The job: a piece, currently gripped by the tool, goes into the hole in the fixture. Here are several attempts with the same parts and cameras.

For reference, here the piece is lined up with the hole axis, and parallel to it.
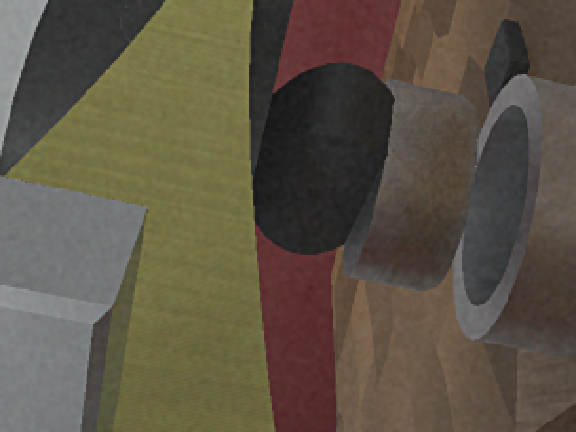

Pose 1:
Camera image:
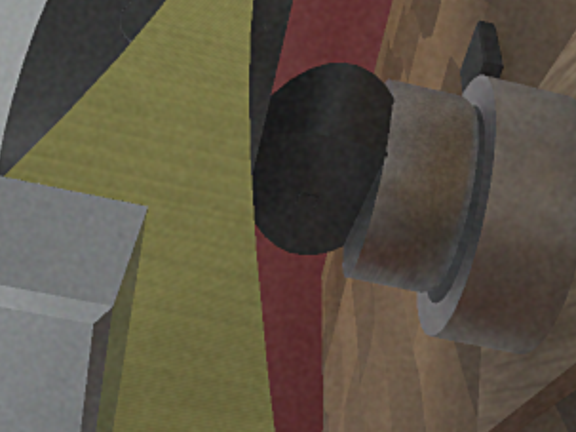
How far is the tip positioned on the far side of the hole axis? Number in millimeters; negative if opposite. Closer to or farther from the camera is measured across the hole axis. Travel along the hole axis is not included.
-3.2
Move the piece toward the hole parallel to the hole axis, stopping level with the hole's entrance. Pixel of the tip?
[458, 196]

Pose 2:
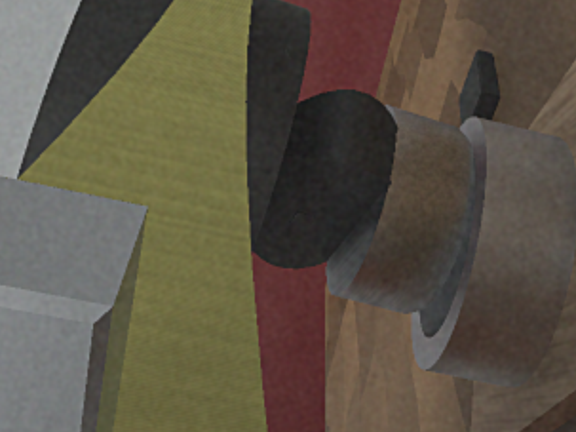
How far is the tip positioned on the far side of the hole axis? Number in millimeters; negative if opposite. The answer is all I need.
-3.2
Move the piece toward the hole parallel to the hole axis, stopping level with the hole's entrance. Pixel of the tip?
[453, 224]

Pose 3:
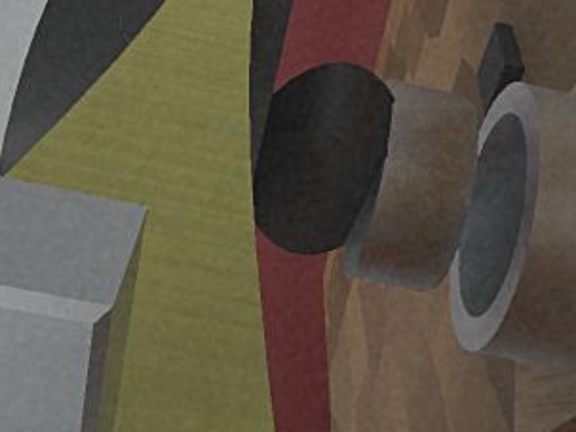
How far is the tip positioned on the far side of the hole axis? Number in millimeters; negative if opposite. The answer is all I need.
1.6
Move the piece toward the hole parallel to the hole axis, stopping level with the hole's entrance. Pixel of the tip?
[489, 202]

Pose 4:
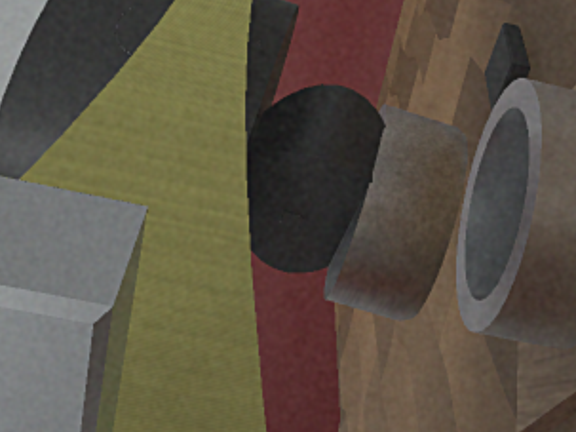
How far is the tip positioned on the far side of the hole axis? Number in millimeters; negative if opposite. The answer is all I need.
-5.5
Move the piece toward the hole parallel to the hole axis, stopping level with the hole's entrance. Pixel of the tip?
[497, 237]

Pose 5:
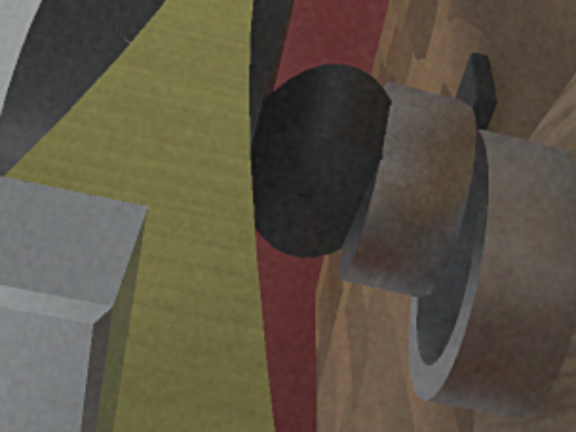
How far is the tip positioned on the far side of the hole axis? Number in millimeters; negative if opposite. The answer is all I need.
-1.3
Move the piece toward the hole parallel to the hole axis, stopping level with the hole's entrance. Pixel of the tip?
[458, 201]

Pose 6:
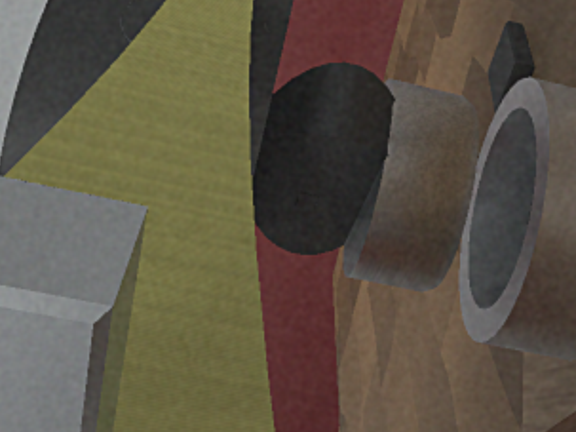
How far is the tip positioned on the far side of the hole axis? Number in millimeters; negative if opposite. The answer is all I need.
0.1
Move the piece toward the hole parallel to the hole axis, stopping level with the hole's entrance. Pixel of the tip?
[499, 205]

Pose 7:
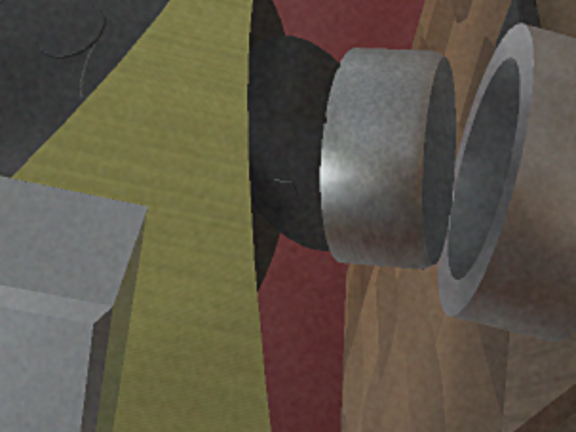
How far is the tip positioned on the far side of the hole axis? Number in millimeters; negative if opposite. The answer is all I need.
2.0
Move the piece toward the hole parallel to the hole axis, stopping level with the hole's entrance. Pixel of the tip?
[477, 169]
